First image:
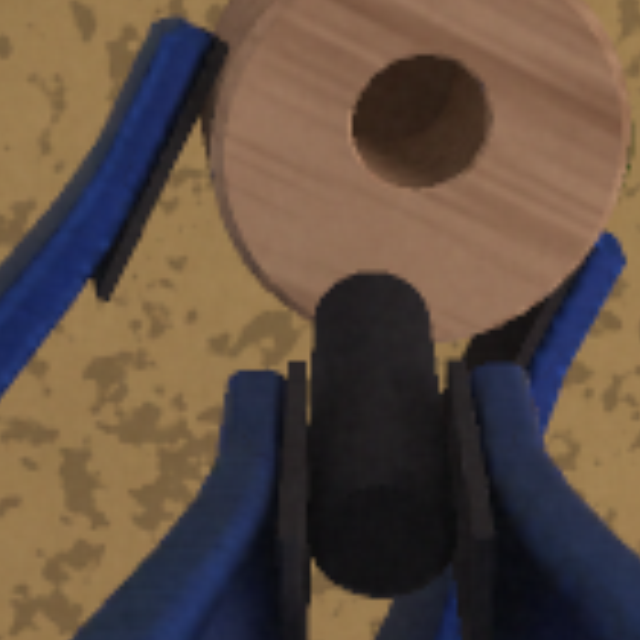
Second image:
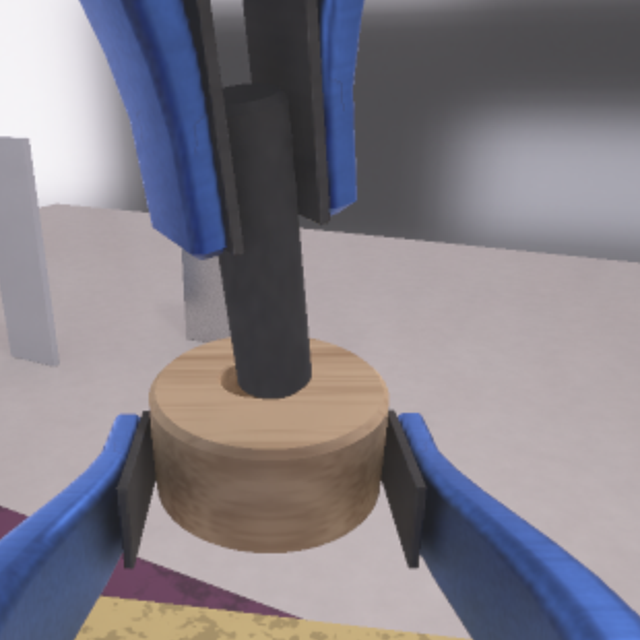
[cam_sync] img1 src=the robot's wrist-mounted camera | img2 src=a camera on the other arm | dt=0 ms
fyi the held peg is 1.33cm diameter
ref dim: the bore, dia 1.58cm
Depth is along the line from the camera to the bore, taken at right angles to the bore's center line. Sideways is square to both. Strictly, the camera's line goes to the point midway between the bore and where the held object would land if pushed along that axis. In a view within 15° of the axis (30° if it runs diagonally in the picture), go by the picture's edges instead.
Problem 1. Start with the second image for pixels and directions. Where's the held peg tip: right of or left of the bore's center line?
Right

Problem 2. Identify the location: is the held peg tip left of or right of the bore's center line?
Right

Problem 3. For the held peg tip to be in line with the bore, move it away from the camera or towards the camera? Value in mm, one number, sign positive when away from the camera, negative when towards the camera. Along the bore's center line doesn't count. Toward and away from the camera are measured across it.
+20.7

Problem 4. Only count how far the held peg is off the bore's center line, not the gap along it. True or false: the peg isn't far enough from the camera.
True

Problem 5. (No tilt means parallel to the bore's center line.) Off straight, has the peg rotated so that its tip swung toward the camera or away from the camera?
Away from the camera

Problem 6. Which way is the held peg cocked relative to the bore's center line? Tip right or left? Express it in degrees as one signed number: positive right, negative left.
+6.3

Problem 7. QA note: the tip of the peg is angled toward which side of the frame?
Right
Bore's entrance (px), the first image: (420, 124)
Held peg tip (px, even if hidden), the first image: (371, 322)
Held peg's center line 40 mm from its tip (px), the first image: (380, 491)
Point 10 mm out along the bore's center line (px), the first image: (437, 148)
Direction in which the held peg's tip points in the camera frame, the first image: [0.04, -0.42, 0.91]
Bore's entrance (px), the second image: (257, 377)
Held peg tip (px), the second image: (275, 381)
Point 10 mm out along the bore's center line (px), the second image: (257, 334)
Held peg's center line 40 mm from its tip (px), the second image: (247, 156)
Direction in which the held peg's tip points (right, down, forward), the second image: [0.13, 0.80, 0.59]
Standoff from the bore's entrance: 10.8 mm
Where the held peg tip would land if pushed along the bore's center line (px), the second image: (274, 432)
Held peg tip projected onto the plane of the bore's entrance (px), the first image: (357, 287)

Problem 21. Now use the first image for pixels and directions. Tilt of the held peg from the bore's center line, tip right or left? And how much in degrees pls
Right, 6.9 degrees

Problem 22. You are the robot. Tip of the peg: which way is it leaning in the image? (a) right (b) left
a
